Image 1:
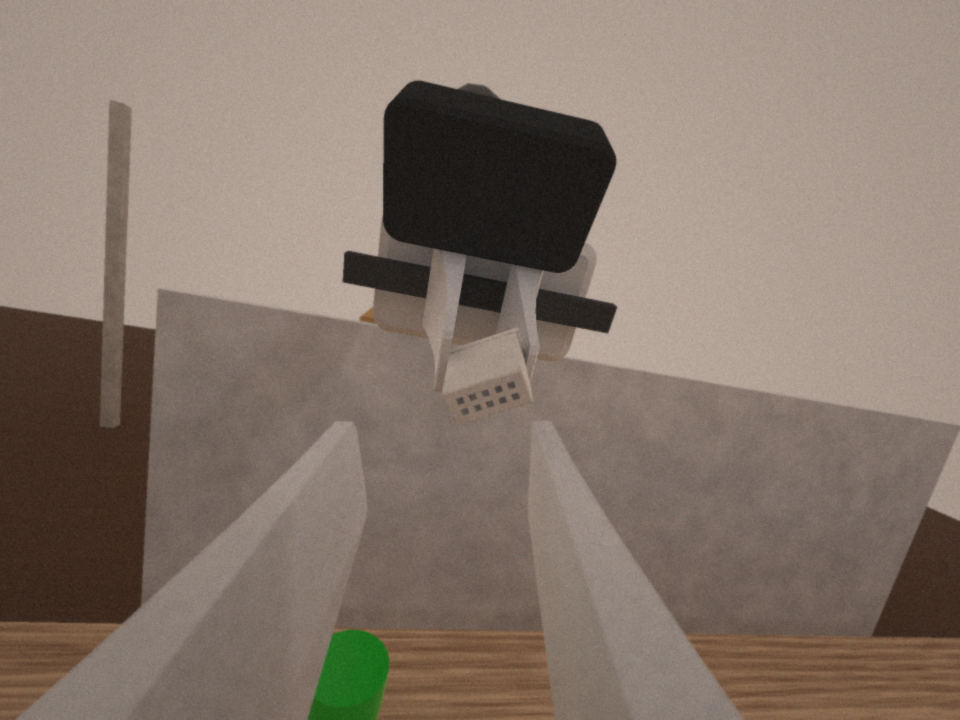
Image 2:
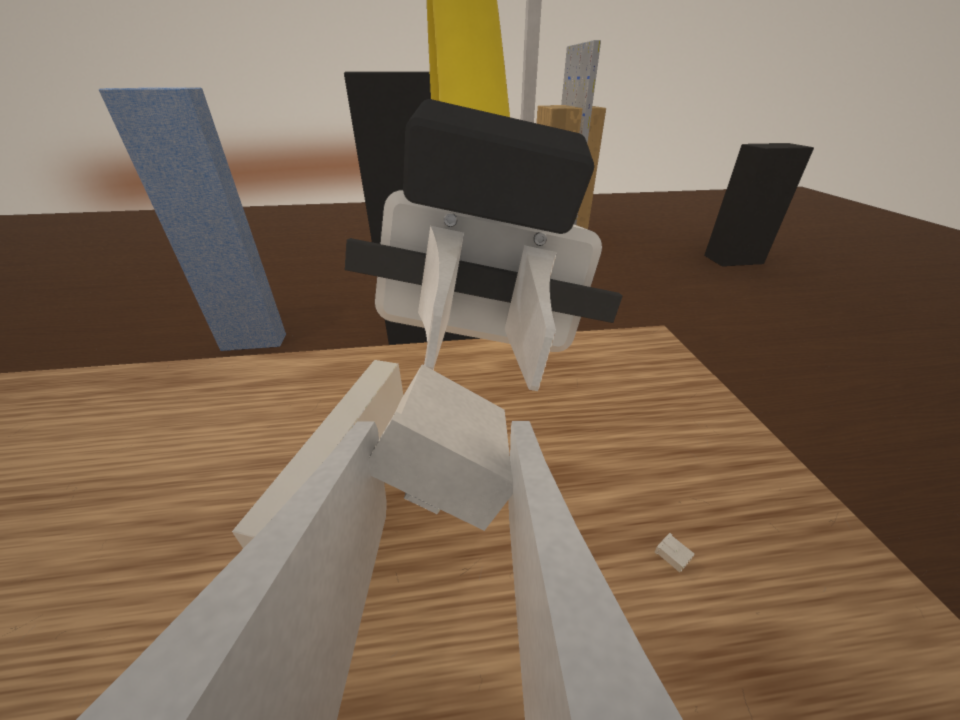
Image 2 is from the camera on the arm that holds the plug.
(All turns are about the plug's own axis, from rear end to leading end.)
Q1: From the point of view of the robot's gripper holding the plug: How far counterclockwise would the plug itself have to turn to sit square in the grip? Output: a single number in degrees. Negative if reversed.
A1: 31

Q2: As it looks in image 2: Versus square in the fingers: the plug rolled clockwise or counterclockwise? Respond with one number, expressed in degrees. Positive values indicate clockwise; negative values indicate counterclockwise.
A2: 31

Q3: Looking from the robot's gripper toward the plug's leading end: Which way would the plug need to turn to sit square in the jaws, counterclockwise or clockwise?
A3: counterclockwise

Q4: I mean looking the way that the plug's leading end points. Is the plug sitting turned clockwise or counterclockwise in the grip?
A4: clockwise

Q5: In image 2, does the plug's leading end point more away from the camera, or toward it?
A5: away
